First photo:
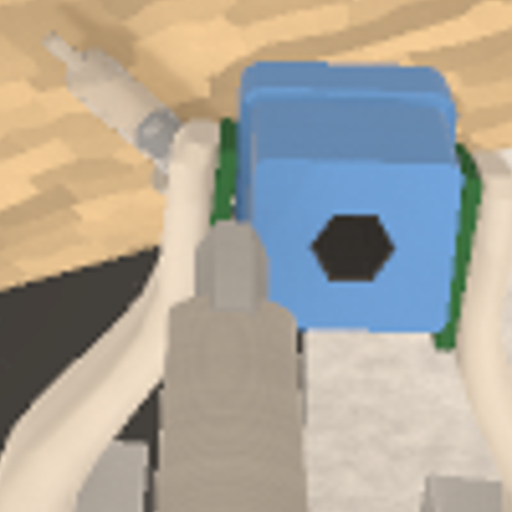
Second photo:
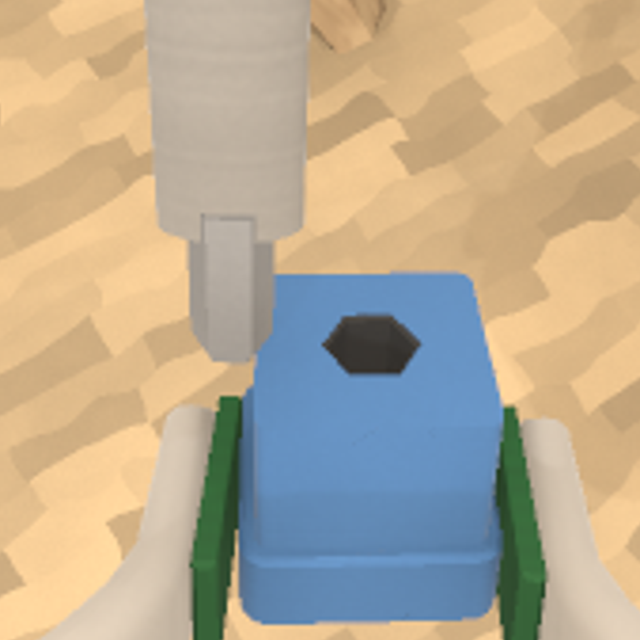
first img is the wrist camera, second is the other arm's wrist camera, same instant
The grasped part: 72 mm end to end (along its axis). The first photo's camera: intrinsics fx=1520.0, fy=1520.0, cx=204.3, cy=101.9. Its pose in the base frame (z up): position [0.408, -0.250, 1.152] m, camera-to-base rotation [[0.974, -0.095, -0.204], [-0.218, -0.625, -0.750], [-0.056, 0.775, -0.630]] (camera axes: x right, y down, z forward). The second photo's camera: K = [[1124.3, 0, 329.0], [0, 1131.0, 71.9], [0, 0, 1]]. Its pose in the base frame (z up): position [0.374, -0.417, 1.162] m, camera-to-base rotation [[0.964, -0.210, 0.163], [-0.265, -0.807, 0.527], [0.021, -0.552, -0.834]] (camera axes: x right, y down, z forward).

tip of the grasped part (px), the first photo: (231, 242)
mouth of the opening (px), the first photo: (352, 248)
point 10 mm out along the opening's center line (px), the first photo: (360, 297)
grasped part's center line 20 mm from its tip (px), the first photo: (231, 355)
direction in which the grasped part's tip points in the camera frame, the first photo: [0.01, -0.44, 0.90]
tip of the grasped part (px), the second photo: (232, 341)
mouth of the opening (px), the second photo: (371, 344)
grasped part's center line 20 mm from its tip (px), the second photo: (229, 165)
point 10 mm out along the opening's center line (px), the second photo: (376, 257)
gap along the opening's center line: 0 mm
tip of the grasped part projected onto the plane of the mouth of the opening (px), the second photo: (232, 343)
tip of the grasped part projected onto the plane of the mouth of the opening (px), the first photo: (231, 241)
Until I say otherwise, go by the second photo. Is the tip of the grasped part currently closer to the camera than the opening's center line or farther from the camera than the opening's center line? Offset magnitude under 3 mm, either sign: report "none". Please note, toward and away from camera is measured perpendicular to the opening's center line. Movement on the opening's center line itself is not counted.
none
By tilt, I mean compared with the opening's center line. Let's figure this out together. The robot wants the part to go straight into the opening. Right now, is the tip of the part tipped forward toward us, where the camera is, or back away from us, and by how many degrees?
Back away from us, 3 degrees.
